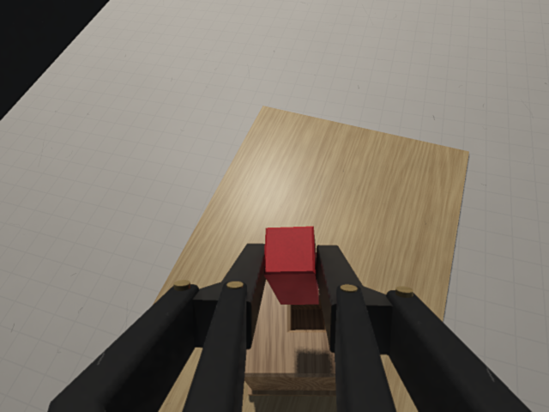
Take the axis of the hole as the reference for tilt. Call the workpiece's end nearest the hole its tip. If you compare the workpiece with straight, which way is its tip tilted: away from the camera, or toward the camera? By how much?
Away from the camera, 8.0 degrees
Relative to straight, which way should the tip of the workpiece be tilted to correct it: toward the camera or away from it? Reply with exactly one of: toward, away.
toward
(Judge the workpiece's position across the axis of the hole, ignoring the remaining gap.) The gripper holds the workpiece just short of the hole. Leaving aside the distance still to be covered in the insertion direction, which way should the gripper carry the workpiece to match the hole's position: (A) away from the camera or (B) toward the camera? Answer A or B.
A
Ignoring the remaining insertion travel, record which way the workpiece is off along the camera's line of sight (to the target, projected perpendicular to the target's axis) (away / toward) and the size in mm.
Toward, 2.1 mm
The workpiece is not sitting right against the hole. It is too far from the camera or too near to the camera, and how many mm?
Too near to the camera, by 2.1 mm.
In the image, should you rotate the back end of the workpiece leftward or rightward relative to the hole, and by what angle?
Rightward, 3.2°
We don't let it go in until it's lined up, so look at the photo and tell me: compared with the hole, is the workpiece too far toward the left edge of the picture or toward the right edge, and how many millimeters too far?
Toward the left edge, 4.3 mm
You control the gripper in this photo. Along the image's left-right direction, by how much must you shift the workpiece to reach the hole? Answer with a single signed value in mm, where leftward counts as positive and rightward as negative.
-4.3 mm
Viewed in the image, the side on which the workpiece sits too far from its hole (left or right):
Left
